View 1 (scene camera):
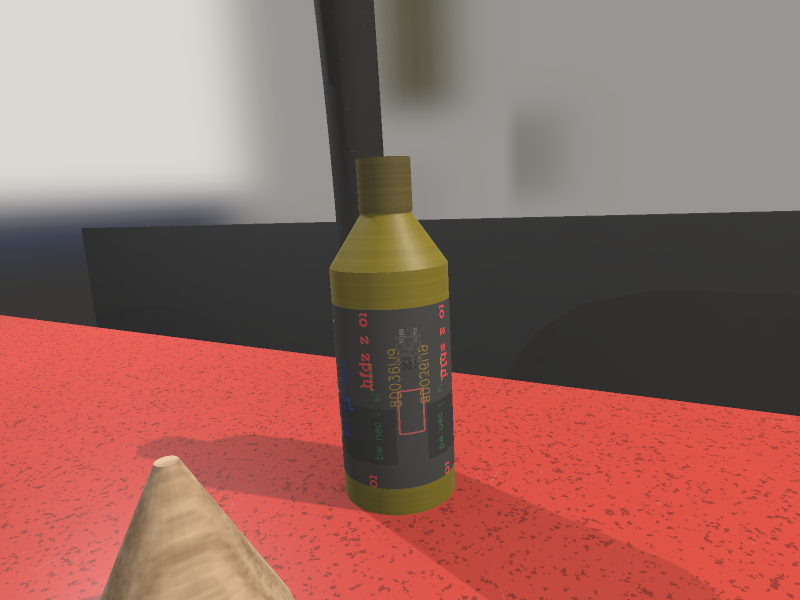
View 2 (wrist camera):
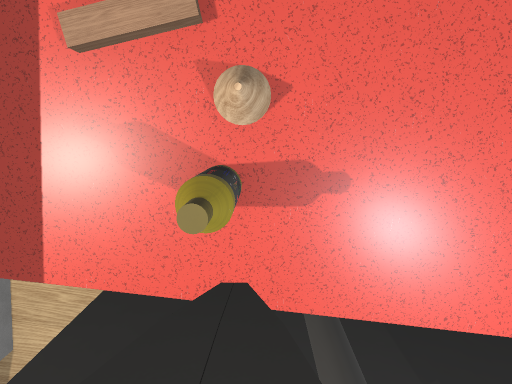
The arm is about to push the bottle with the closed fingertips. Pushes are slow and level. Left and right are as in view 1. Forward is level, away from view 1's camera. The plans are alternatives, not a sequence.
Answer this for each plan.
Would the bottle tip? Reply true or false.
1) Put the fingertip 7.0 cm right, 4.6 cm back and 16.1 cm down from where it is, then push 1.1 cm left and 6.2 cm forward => true
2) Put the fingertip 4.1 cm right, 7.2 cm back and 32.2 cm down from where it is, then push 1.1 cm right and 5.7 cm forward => false
